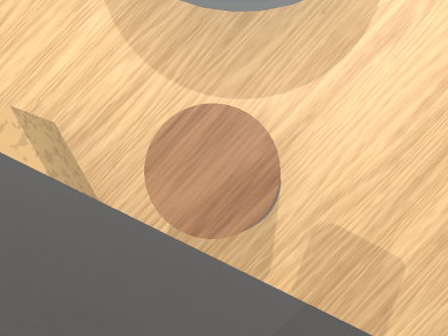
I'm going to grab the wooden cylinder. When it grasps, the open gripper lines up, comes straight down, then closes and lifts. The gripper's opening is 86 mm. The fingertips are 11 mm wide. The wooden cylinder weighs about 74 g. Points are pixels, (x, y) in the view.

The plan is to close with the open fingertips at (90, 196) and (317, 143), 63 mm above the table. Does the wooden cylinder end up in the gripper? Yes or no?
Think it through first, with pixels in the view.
Way in: clear.
Between the pads: nothing. They close 3 mm short of it.
Answer: No
